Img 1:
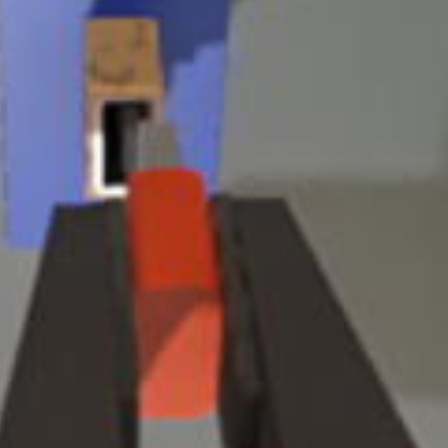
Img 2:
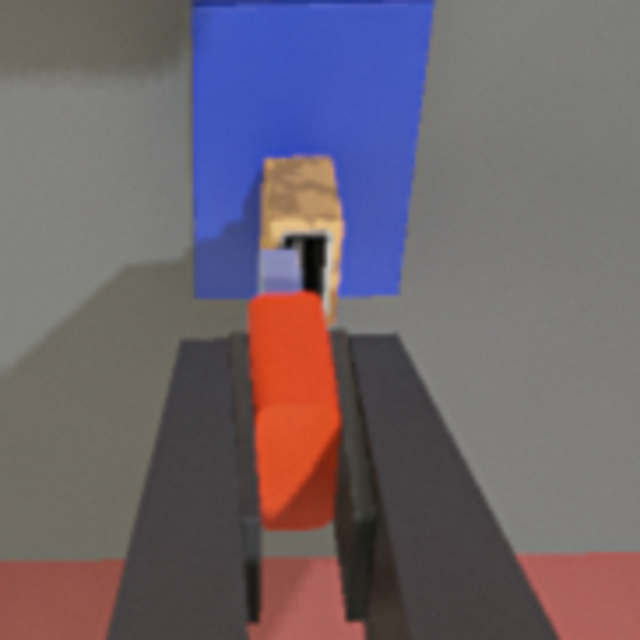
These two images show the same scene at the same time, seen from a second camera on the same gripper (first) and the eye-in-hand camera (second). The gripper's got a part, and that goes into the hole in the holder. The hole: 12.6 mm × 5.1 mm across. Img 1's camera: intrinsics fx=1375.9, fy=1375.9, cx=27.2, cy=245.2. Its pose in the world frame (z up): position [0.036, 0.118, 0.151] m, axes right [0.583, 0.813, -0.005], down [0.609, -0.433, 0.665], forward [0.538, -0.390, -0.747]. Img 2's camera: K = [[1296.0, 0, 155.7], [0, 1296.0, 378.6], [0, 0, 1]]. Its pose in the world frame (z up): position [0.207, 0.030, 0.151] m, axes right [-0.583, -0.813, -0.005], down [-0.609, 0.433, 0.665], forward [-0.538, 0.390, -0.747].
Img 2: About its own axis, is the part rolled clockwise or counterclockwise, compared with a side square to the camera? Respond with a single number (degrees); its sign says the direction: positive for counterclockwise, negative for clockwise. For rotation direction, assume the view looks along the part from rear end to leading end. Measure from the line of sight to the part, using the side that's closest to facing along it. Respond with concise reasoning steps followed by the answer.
Across its leading end, its midline runs from (257,289) to (295,288)
Square to the camera, that would run from (257,291) to (295,287)
So it's rolled about 6° clockwise
Answer: -6
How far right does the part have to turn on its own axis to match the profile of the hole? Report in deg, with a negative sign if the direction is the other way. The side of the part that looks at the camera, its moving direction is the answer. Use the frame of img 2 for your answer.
1
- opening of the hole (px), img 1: (123,145)
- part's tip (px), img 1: (155,162)
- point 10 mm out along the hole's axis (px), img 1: (128,202)
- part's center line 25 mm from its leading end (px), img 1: (171,319)
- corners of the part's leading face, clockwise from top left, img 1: (136,120), (177,119), (174,203), (134,204)
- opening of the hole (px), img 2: (303,277)
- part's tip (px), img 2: (276,289)
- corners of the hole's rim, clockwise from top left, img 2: (284,234), (328,233), (322,317), (280,318)
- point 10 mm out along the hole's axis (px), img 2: (310,330)
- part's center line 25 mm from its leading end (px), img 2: (292,436)
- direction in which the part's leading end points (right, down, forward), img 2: [0.00, -0.66, 0.75]
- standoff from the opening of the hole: 2.7 mm
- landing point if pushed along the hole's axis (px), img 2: (275,275)
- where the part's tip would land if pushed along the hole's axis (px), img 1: (153,147)
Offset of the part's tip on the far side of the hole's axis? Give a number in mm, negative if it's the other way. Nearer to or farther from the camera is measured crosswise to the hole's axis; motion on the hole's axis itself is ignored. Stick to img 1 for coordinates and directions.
0.7
